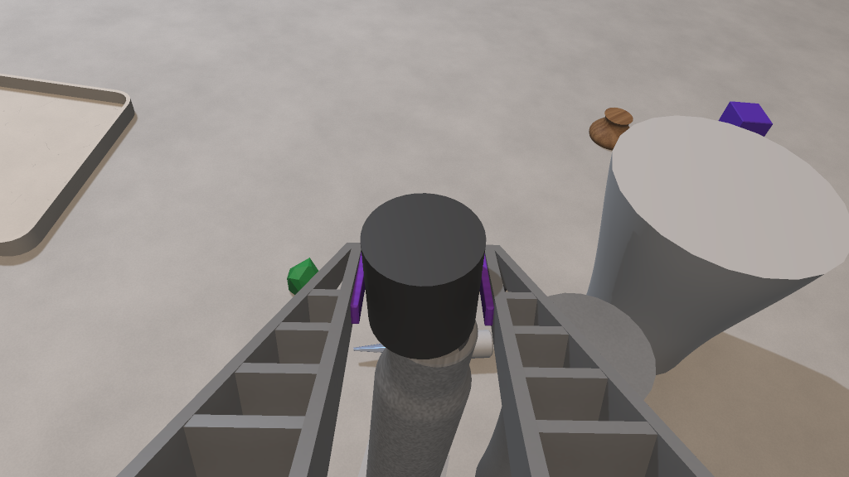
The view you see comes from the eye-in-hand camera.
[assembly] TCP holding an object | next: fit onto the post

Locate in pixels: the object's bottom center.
(422, 312)
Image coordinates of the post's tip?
(434, 326)
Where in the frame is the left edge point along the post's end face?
(392, 317)
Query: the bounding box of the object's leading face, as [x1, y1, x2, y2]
[368, 271, 475, 359]
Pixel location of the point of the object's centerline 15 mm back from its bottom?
(422, 272)
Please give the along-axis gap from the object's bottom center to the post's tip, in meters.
0.0048
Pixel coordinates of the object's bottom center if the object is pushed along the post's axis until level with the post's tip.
(419, 324)
